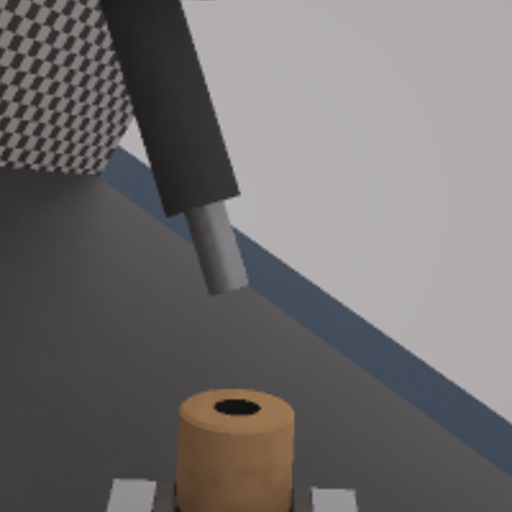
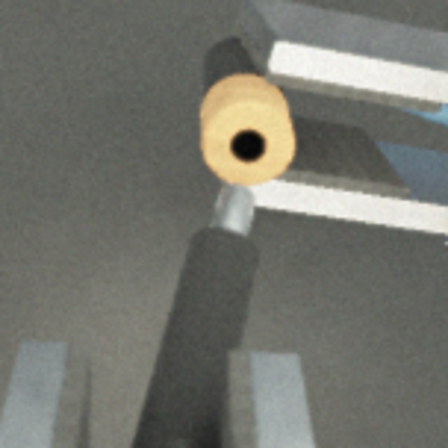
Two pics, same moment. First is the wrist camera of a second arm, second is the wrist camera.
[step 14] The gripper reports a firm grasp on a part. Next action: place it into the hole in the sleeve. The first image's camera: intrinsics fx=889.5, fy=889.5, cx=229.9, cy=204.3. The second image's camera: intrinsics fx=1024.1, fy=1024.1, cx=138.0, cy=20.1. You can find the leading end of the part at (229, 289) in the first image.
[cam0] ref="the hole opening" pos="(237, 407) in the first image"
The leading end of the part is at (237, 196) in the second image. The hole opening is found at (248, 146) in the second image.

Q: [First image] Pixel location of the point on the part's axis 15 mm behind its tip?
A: (182, 138)
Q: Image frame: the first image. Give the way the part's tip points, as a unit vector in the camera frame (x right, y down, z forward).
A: [0.30, 0.96, -0.01]
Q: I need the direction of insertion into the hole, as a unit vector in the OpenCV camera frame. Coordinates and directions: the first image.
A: [-0.04, 0.99, 0.13]
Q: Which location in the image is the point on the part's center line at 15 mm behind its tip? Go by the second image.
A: (211, 304)
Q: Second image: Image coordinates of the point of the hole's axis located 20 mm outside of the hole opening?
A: (260, 232)
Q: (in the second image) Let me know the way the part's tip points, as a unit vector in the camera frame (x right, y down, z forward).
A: [0.25, -0.57, 0.78]
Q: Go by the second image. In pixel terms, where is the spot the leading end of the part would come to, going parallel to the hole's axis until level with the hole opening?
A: (233, 151)
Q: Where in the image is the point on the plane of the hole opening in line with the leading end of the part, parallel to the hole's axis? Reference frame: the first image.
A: (225, 401)
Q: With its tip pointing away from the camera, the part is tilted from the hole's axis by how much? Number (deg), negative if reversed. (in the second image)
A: -15.6
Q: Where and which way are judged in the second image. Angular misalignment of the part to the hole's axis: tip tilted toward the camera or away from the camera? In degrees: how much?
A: Toward, 15.6°
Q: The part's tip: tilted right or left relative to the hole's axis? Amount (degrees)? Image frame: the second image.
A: Right, 14.2°
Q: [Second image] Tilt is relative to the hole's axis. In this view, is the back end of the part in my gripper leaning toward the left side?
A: Yes
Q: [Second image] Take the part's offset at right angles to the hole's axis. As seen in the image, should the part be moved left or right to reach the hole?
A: Right
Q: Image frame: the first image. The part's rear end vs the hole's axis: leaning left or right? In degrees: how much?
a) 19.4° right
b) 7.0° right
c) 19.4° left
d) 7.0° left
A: c
